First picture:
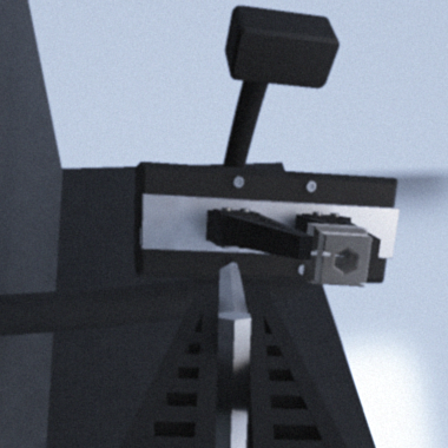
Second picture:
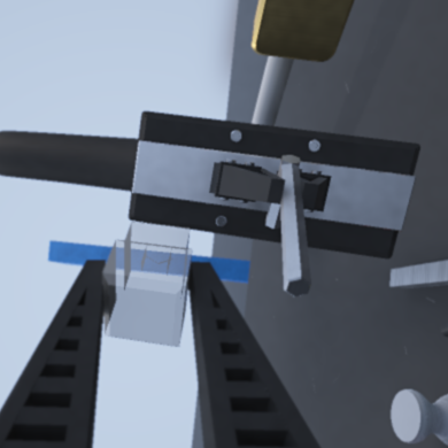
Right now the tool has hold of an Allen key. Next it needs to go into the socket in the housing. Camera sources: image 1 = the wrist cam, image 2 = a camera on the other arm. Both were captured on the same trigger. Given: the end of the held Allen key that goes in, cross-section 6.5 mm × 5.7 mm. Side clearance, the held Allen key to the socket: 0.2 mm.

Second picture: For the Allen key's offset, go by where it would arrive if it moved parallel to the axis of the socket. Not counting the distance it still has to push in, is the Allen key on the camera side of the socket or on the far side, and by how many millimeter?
On the far side, 8 mm.
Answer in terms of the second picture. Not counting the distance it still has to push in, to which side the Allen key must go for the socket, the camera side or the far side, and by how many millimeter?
To the camera side, 8 mm.
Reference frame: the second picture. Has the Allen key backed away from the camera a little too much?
Yes
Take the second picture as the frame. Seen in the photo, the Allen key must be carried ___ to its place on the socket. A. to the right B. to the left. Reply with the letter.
B
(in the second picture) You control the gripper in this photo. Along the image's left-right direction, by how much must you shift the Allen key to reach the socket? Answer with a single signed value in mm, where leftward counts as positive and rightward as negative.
+34 mm
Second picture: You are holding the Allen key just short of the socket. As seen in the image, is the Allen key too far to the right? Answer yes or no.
Yes
